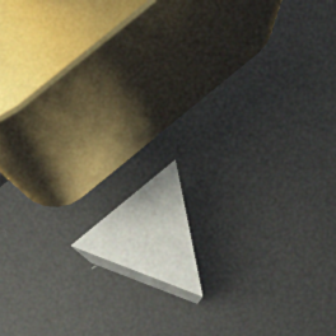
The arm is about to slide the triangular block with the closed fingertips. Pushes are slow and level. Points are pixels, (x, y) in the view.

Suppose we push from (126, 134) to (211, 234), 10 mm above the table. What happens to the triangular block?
It slides, and turns clockwise by about 60° (seen from above).
